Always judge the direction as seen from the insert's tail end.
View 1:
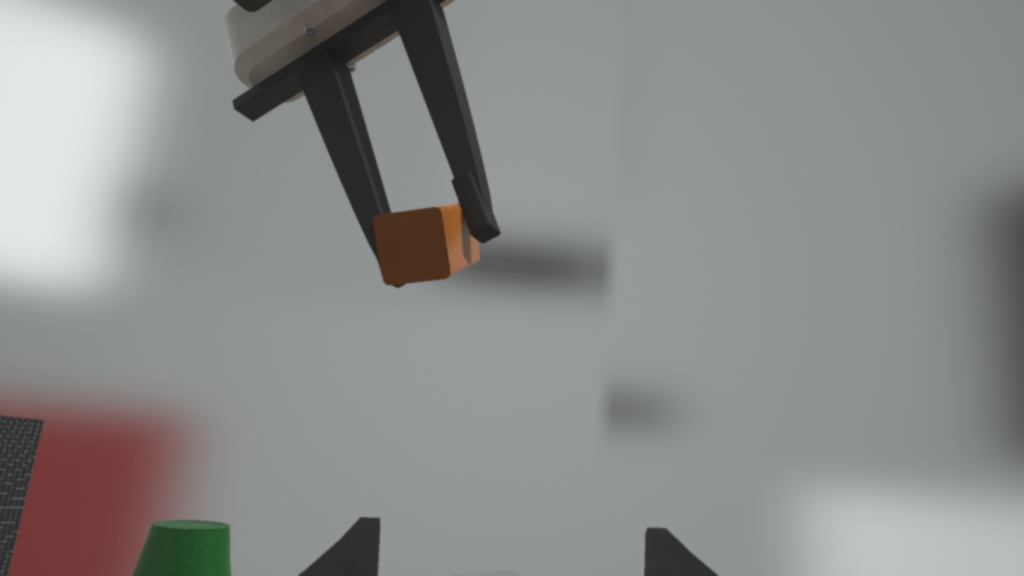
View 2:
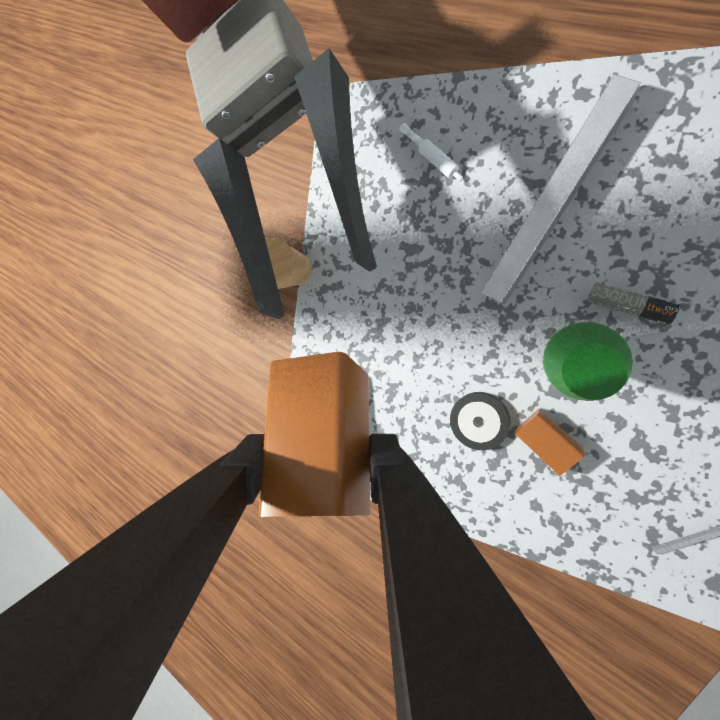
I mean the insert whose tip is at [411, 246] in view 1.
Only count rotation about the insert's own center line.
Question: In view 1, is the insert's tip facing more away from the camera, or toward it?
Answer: Toward

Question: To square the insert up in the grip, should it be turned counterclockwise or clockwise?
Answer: Clockwise
